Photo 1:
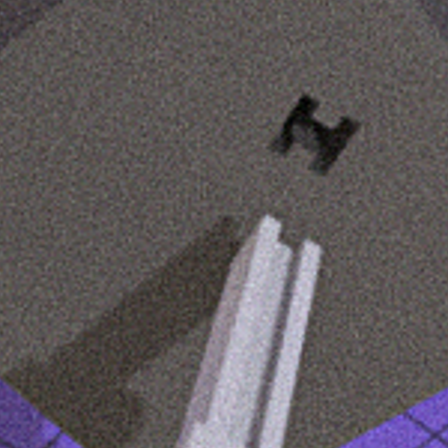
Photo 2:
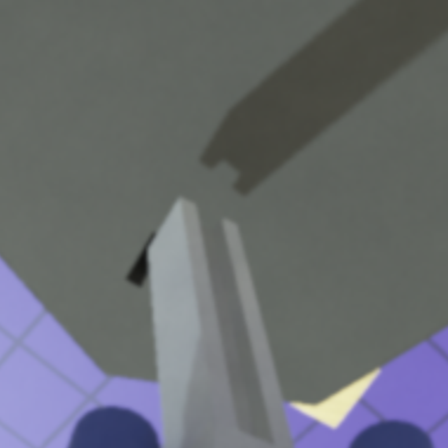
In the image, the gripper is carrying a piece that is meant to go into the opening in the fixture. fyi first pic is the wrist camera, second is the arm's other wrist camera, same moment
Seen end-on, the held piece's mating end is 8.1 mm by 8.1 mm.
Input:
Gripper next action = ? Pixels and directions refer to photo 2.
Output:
Swing the piece's tail end 10° left and 3° to the near side, pivoting on its tip. Move the piece 2 mm left and 11 mm to the far side. Then push it straight in.
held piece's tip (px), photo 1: [276, 254]
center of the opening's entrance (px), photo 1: [313, 136]
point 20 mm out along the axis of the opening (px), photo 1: [323, 227]
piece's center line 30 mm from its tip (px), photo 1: [242, 391]
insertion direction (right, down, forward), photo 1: [0.00, -0.73, 0.69]
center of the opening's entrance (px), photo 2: [165, 270]
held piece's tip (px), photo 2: [192, 235]
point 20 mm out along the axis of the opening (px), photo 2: [147, 335]
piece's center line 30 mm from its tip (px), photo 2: [215, 374]
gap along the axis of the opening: 11 mm
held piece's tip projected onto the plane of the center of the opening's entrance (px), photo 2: [199, 205]
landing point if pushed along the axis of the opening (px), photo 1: [273, 204]
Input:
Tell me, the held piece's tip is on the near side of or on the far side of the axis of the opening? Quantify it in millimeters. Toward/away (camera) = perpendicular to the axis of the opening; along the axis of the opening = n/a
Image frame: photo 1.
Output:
far side, 9 mm
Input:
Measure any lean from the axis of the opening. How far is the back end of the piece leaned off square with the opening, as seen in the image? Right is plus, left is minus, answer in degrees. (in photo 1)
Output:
-9°
